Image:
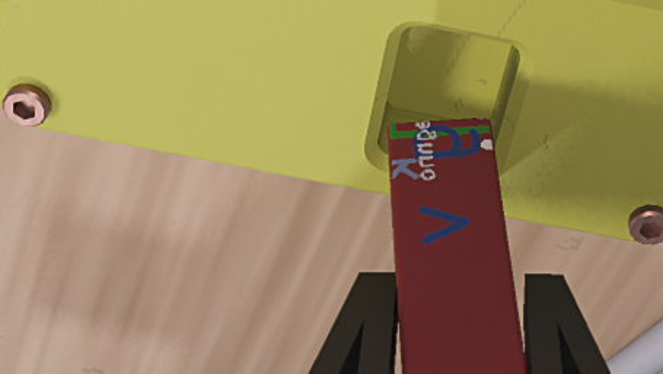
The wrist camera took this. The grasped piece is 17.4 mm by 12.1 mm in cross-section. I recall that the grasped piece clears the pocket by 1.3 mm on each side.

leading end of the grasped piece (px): [438, 161]
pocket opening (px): [446, 108]
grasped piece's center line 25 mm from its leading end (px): [457, 351]
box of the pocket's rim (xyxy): [373, 29, 524, 181]
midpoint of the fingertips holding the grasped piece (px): [460, 295]
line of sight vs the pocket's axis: 36 degrees
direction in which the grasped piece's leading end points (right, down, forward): [-0.09, -0.73, 0.68]
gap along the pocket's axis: 4.2 mm
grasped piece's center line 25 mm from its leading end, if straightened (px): [425, 312]
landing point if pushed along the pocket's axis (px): [440, 140]
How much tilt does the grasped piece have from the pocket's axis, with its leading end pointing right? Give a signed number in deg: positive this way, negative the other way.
-9
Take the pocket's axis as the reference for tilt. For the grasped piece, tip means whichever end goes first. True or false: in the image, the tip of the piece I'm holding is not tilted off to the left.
False
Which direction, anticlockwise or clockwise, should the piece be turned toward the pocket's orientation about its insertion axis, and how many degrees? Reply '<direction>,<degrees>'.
clockwise,12
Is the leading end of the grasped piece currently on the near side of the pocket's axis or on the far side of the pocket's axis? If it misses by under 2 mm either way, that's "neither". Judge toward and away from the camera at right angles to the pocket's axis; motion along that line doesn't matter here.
far side
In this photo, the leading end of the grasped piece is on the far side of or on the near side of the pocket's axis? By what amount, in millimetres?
far side, 4.9 mm
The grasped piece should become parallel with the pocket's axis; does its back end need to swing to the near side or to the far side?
near side
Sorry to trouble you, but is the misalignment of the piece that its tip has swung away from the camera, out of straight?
No
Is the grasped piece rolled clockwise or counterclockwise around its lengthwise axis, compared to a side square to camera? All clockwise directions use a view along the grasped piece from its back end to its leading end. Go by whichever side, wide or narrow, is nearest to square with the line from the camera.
clockwise
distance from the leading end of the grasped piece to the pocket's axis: 4.9 mm
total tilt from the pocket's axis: 17 degrees
